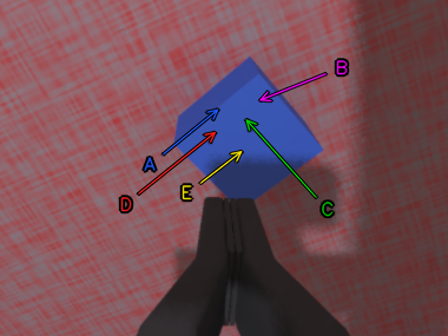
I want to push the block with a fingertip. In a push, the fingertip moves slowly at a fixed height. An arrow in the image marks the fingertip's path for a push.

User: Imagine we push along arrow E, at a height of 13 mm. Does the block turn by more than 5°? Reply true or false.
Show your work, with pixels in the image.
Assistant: The push goes from (200, 183) to (241, 151).
In the image, it goes mostly right.
The center of mass is at (245, 131). Projected to the push's height, it's at (243, 126).
The push's line passes below the center of mass.
Pushing right, below the center of mass, turns it counterclockwise.
Answer: true
